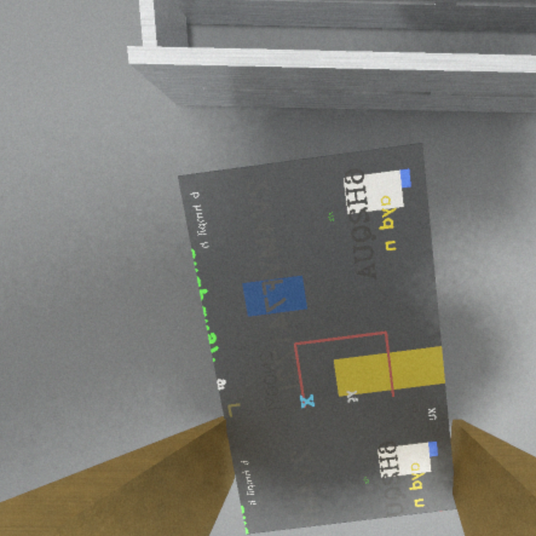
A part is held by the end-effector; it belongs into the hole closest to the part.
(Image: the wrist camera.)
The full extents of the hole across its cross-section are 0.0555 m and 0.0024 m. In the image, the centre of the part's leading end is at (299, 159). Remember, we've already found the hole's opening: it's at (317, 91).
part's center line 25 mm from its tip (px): (316, 276)
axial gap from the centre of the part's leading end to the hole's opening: 18.5 mm
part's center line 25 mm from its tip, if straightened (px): (301, 277)
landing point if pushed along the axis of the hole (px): (298, 62)

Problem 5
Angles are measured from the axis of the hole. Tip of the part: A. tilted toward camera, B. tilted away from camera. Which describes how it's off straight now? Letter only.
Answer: B

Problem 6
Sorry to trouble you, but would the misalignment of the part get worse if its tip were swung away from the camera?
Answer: Yes

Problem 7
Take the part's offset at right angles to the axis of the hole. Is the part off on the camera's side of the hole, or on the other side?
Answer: the camera's side

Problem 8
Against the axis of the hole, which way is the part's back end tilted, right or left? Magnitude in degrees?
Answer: 8° right

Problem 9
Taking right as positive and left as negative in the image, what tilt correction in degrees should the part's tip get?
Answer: 8°

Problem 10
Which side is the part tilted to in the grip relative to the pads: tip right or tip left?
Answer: left
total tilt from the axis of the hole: 9°
